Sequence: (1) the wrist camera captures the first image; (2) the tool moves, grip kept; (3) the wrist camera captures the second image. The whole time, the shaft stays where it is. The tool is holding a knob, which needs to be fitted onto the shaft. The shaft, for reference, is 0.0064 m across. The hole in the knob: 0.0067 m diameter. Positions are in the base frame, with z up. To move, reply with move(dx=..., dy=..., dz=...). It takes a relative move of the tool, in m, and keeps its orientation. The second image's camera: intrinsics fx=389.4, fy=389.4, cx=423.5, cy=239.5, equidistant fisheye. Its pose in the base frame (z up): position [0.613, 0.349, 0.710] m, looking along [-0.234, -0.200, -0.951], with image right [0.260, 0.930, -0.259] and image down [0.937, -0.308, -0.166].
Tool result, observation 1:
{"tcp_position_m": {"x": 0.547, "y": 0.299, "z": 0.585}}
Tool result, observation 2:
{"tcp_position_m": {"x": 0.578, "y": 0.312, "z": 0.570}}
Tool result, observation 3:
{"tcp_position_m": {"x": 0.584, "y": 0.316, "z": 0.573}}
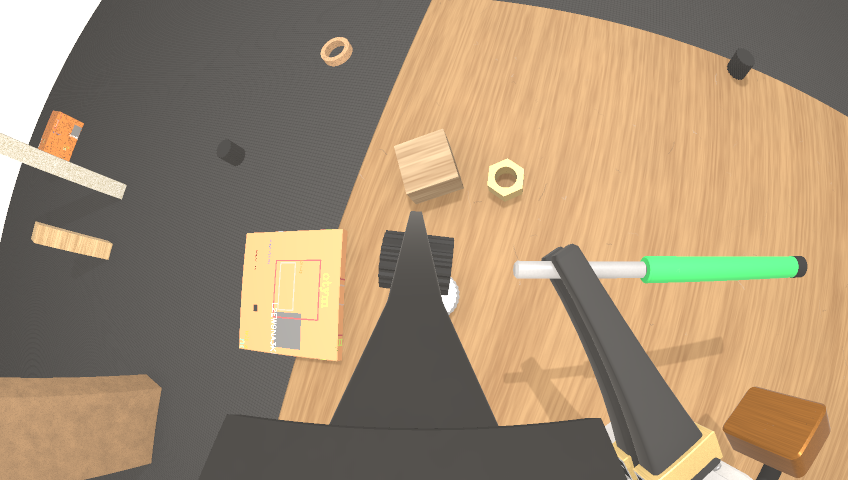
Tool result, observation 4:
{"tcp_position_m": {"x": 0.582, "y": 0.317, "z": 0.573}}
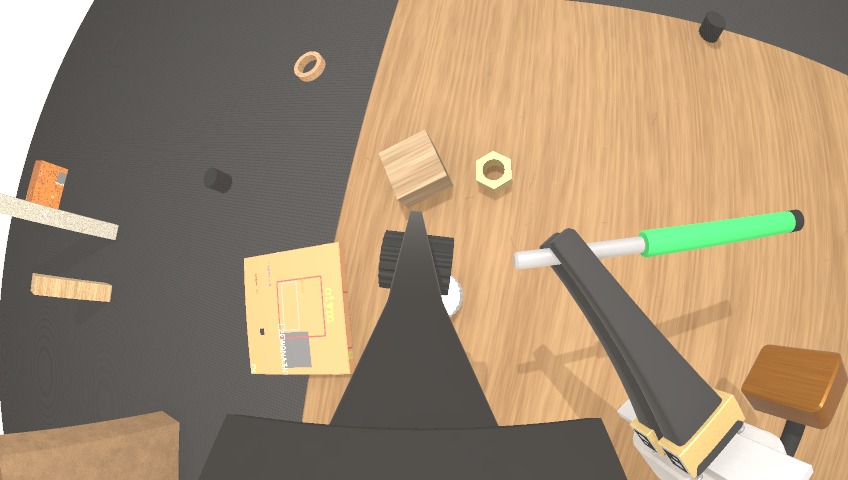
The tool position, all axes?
{"x": 0.582, "y": 0.317, "z": 0.573}
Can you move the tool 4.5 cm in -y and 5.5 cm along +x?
move(dx=0.055, dy=-0.045, dz=0.000)
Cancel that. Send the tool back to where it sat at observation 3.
move(dx=0.002, dy=-0.001, dz=0.000)
